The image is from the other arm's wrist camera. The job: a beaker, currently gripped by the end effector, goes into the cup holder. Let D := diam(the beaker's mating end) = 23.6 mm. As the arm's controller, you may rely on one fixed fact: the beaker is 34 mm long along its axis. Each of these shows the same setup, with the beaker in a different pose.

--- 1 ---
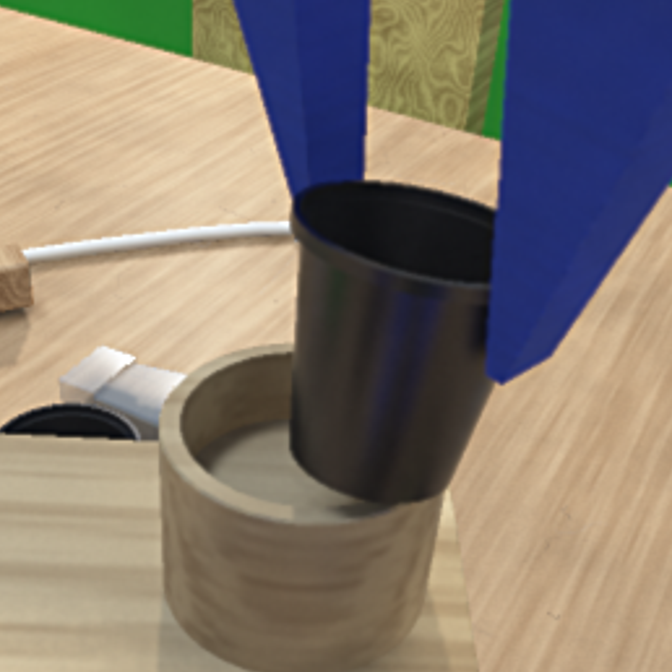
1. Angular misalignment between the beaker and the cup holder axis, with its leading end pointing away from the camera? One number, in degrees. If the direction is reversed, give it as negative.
-7
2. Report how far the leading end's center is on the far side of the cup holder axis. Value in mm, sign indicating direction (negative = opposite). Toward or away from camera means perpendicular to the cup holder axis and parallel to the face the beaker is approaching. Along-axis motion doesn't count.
-8.5
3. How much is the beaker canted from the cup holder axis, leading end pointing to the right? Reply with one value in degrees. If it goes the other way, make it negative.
-6

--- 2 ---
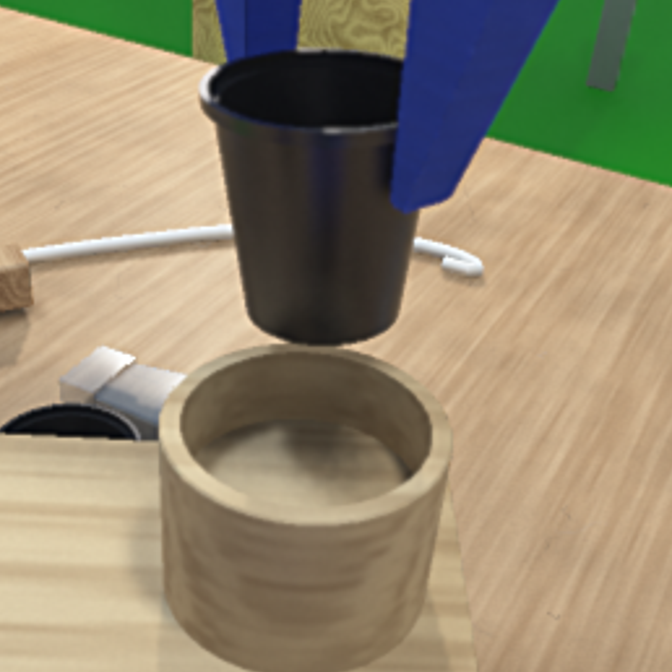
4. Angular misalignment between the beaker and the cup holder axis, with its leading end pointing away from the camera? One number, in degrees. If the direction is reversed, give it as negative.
-2
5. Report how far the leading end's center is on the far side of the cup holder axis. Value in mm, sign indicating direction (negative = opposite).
15.3
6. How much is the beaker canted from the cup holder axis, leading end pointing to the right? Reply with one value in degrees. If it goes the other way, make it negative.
3

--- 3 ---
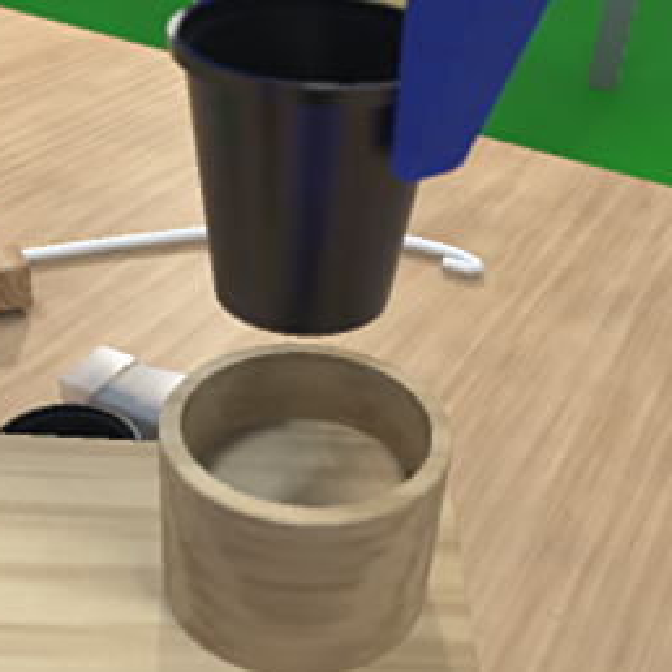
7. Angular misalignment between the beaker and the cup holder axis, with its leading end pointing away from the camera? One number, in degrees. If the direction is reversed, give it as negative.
0
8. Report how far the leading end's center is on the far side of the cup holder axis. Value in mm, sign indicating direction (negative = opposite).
-0.4
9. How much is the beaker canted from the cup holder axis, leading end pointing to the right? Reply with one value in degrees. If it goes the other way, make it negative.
0
